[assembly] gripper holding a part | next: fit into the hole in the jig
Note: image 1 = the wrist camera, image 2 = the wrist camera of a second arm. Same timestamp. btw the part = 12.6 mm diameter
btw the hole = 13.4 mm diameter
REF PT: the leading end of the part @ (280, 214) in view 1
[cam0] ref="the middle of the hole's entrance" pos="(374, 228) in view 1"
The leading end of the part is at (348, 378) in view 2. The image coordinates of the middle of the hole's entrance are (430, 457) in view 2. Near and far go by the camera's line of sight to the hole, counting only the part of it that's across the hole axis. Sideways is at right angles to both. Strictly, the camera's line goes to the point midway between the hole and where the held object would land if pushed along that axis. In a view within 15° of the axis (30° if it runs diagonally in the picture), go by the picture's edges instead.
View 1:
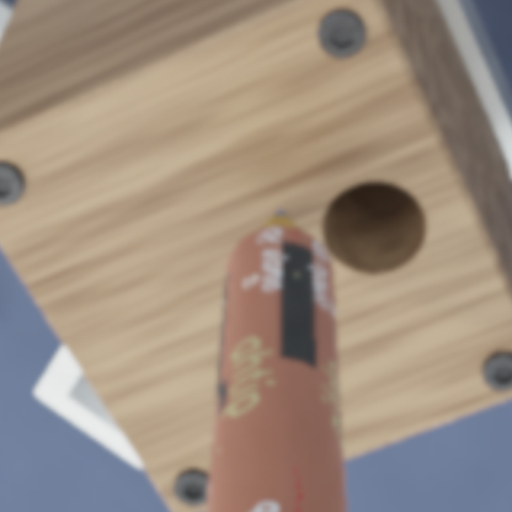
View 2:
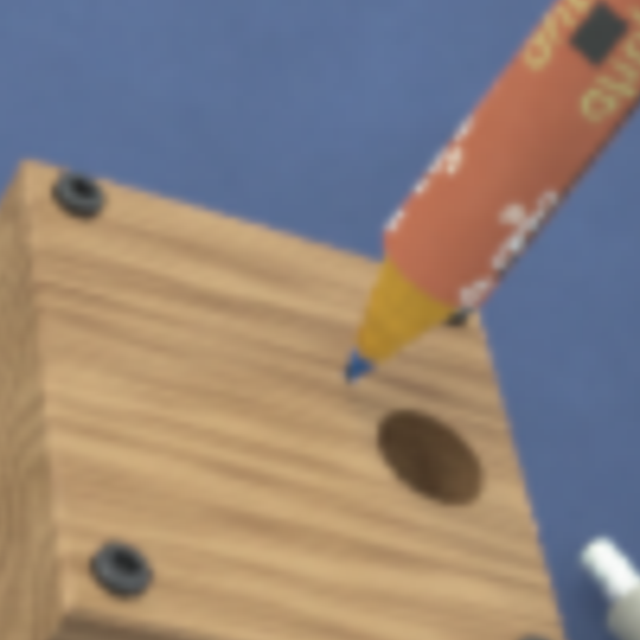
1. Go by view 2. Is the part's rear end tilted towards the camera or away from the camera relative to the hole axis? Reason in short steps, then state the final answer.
If it were straight, the part would be seen about 54° from end-on
It's seen about 58° from end-on
Its rear end leans 58 - 54 = 4° away from the camera, so its leading end points towards the camera
Answer: away
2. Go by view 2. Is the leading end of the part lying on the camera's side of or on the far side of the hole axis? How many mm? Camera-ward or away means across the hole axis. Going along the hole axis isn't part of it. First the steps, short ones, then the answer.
View 2: leading end at (348, 378), hole at (430, 457)
View 1: leading end at (280, 214), hole at (374, 228)
Let g be the gap along the axis, d the offset away from view 2's camera, and s the offset to the right in view 2
s ≈ -12.1 mm
In view 2 it looks 1.2 mm out along the axis: 0.81 g + 0.59 d + 0.02 s = 1.2
In view 1 it looks -2.3 mm out along the axis: 0.47 g - 0.86 d + 0.2 s = -2.3
Solving: g = 1.3 mm, d = 0.6 mm
Answer: 0.6 mm to the far side
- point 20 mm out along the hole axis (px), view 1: (377, 308)
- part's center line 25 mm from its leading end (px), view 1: (279, 305)
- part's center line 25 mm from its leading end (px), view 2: (475, 212)
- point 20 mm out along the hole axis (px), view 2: (529, 333)
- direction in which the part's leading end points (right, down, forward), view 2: [-0.53, 0.60, 0.61]
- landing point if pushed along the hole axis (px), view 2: (342, 386)
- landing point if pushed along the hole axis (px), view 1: (280, 209)
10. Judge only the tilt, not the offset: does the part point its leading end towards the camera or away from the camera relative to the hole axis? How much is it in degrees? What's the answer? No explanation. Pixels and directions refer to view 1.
4° away
